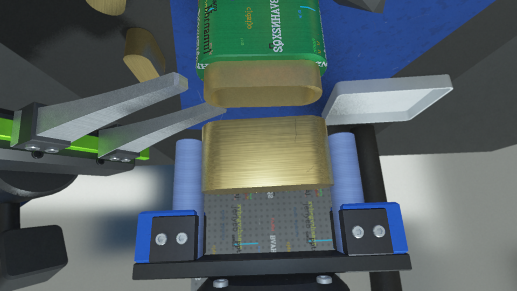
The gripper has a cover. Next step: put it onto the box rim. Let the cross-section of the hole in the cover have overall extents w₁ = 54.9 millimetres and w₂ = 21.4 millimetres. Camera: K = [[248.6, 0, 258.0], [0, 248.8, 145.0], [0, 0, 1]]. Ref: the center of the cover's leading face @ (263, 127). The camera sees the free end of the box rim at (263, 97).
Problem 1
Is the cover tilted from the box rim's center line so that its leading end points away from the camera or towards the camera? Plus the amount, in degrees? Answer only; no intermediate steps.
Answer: 0°
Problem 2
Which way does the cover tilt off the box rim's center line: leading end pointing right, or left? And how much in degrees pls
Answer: 1° left
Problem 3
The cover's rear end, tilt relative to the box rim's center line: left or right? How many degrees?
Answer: 1° right
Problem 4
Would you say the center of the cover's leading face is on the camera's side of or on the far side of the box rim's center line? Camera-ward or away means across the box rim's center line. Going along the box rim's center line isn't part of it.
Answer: Far side
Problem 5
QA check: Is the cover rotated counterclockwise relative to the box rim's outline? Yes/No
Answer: Yes
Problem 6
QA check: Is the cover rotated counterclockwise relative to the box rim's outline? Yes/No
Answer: Yes
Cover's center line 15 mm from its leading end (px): (265, 158)
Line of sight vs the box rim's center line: 63°
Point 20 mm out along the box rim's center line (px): (265, 139)
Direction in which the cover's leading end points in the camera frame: [-0.05, -0.96, 0.28]
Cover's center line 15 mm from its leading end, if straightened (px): (265, 158)
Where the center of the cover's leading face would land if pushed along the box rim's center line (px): (262, 104)
